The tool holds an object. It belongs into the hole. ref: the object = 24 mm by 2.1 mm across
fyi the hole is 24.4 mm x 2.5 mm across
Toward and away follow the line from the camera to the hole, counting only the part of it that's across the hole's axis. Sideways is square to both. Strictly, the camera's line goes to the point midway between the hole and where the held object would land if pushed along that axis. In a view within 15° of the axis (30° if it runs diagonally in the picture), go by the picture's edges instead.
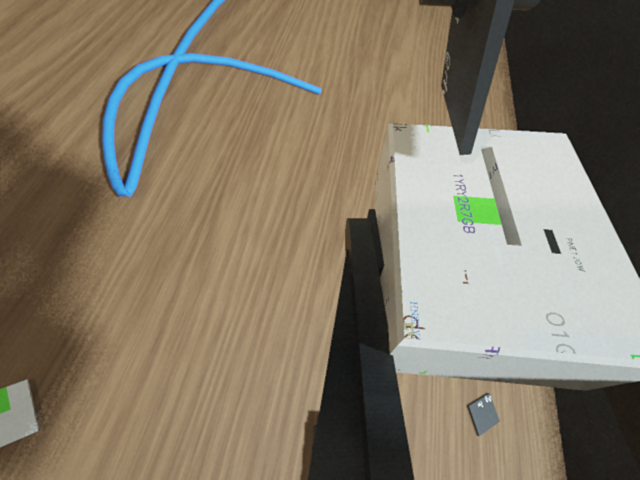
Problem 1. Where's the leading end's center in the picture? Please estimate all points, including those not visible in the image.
(454, 117)

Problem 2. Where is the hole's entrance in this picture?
(498, 190)

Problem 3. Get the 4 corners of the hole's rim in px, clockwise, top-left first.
(479, 145), (492, 146), (522, 246), (506, 244)

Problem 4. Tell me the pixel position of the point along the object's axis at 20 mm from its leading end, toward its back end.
(476, 4)

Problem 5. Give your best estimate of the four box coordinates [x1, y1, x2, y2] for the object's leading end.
[440, 85, 471, 156]

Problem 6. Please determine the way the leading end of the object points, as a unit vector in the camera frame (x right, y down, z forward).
[0.17, 0.57, 0.81]

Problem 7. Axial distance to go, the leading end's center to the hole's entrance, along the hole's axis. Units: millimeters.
3.1 mm

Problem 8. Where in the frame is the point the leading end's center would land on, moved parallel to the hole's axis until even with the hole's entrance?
(449, 129)

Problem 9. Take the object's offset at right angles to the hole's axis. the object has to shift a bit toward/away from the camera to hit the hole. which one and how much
toward, 11.7 mm

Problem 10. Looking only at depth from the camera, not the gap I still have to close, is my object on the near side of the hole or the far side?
It's on the far side.

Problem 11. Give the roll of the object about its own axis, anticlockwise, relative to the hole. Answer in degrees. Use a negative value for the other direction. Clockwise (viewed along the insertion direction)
+1.1

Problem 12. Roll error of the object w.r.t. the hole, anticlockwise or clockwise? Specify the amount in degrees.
anticlockwise, 1.1 degrees

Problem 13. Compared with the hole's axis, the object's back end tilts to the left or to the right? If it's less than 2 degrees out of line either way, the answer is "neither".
left

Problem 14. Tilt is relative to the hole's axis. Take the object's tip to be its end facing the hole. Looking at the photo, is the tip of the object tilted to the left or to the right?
To the right.

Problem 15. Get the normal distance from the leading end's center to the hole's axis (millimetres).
18.2 mm
